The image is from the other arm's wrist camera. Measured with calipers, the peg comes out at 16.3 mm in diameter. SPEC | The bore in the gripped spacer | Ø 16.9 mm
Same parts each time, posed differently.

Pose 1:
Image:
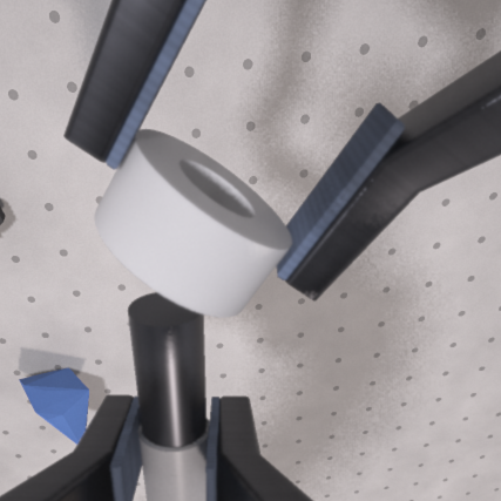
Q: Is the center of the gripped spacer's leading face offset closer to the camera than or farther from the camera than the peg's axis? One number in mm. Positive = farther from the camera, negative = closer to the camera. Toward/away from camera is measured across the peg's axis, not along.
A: -0.9
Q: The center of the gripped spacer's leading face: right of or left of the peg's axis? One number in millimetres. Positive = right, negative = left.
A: 2.2
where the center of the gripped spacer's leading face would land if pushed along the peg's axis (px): [176, 309]

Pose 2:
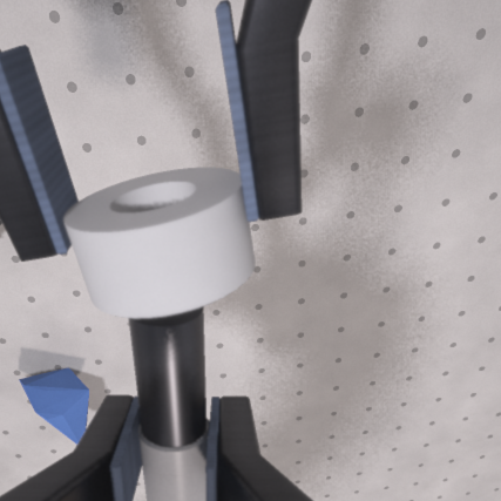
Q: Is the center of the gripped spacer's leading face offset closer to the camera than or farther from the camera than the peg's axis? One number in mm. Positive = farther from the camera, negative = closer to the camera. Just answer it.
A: -0.3
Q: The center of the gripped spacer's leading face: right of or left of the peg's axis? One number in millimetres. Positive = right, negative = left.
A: 1.9
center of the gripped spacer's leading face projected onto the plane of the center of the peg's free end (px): [174, 308]

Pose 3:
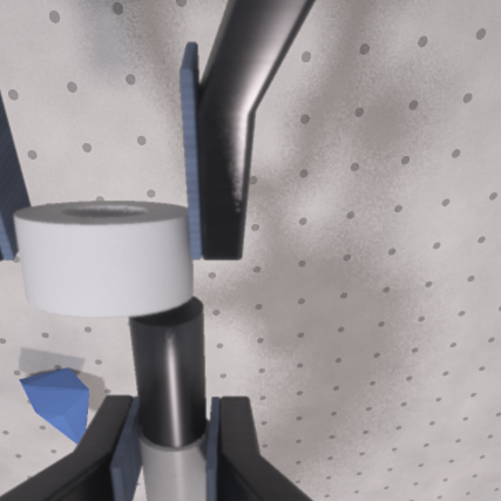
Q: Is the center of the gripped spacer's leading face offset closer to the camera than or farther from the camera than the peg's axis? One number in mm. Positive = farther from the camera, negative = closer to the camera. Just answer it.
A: 1.9
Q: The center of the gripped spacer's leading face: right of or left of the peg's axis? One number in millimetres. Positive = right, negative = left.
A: -11.1
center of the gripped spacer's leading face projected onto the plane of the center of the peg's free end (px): [113, 308]

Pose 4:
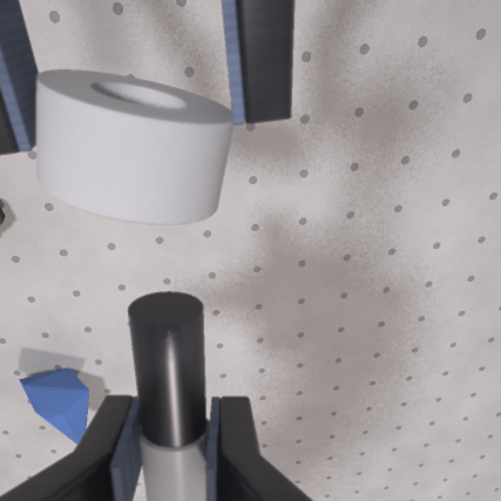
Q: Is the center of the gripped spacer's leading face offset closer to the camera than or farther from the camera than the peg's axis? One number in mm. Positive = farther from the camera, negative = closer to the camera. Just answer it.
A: 3.7
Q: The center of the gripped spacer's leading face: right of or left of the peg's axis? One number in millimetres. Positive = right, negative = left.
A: -5.2
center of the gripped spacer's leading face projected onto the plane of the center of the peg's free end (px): [141, 301]
